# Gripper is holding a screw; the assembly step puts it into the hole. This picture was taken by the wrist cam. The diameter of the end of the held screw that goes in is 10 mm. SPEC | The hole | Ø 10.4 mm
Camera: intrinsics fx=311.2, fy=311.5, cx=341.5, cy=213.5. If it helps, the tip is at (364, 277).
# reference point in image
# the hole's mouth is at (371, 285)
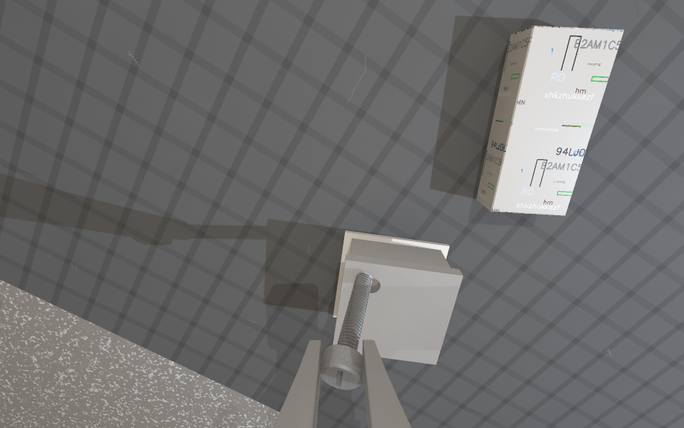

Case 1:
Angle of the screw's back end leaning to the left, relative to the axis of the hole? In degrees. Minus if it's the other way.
12
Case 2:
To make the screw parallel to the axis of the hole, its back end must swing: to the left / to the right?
Right
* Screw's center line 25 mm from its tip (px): (355, 311)
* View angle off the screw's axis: 46 degrees
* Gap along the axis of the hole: 1.5 mm
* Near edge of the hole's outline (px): (371, 278)
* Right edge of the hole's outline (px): (380, 285)
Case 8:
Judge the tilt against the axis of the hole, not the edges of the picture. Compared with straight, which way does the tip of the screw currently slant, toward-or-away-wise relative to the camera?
Toward the camera
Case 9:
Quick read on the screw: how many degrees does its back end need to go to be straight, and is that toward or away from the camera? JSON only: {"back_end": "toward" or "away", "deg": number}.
{"back_end": "toward", "deg": 13}
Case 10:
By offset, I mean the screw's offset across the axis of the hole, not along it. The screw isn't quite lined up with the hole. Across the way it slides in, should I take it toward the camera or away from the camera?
away
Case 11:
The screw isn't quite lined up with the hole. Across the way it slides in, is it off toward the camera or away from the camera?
toward
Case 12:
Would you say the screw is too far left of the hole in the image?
Yes
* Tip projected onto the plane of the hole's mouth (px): (364, 276)
